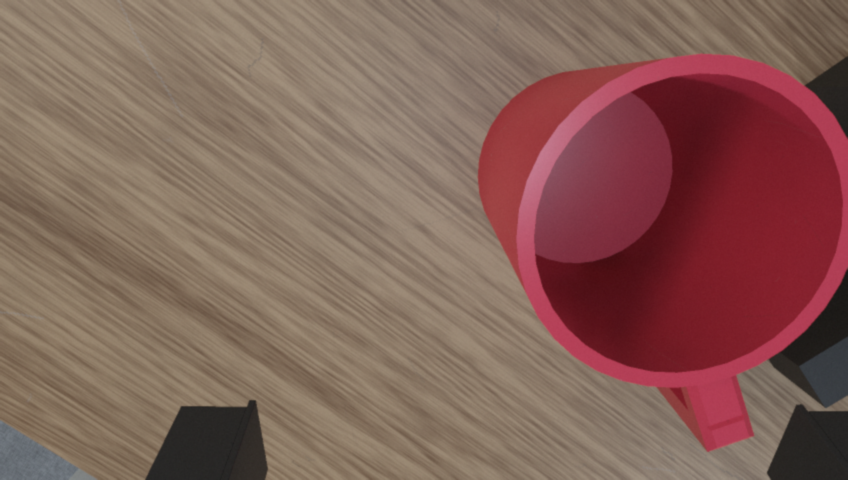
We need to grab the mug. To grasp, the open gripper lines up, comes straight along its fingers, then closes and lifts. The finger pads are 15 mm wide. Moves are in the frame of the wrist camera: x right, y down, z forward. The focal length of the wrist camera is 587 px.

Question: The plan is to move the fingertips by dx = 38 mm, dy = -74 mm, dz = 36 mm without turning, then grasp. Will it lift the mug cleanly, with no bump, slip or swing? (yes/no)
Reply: no

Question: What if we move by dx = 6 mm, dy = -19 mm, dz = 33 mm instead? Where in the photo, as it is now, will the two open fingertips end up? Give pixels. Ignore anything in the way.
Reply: [331, 292] and [713, 295]
